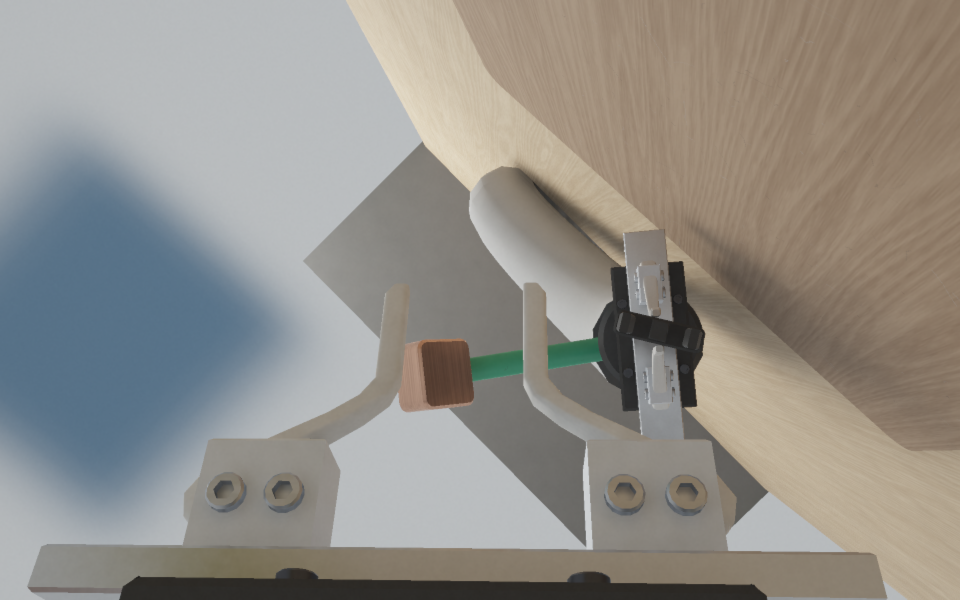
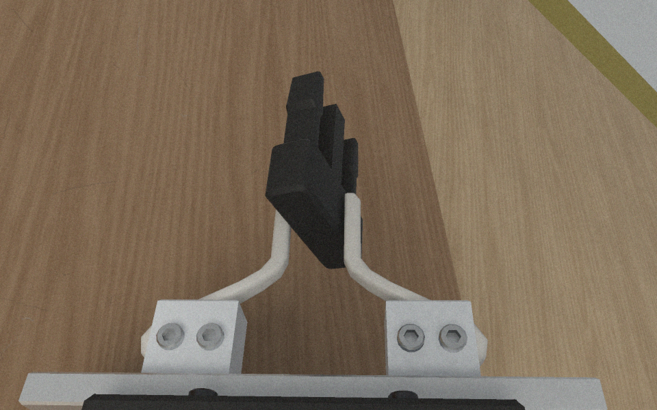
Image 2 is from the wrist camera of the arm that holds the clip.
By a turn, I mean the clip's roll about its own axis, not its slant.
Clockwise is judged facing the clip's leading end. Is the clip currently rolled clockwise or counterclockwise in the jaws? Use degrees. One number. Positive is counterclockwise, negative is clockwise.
-18
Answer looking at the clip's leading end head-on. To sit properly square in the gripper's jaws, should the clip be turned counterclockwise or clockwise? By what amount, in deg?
18° counterclockwise
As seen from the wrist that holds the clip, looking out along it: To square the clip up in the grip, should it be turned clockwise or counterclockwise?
Clockwise
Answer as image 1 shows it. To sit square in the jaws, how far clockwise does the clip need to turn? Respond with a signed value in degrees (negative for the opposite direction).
-18
